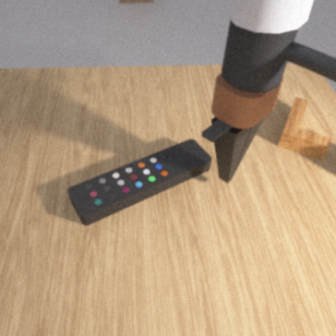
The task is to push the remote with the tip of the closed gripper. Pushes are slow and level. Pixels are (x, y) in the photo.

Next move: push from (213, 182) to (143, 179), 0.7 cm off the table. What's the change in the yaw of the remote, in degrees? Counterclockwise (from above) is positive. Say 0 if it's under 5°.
16
